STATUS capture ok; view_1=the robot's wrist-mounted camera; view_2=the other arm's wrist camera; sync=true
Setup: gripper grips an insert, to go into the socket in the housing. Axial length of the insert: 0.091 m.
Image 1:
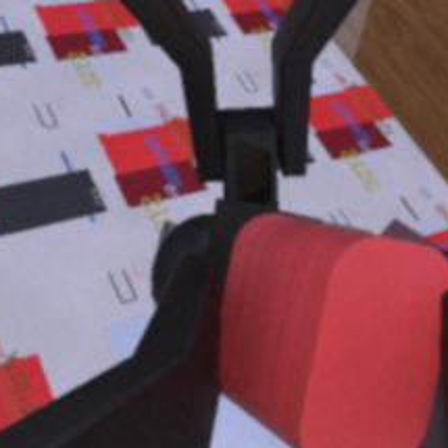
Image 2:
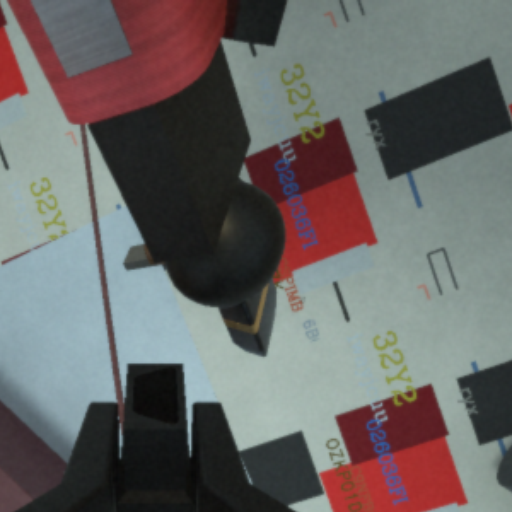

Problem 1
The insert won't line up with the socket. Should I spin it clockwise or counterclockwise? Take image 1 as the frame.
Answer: Spin it 18.7° counterclockwise.
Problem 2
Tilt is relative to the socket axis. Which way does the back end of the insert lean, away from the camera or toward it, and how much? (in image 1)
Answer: Toward the camera, 11.9 degrees.
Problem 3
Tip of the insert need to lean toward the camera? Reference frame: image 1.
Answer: Yes
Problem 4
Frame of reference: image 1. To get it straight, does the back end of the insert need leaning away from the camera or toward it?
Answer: Away from the camera
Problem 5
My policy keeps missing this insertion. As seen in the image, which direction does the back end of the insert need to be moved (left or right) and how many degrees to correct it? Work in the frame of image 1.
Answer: Left, 22.3 degrees
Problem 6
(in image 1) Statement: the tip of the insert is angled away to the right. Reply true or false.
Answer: false
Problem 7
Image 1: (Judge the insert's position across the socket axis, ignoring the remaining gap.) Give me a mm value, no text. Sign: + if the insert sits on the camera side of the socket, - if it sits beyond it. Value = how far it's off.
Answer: -18.7
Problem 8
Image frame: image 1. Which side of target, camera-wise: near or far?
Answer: Far.
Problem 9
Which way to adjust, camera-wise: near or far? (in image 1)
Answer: Near.
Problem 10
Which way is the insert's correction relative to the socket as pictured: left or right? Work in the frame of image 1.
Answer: Right
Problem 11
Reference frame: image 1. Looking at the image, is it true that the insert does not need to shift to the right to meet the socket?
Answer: No
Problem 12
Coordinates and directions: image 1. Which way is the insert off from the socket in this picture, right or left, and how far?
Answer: Left, 22.0 mm
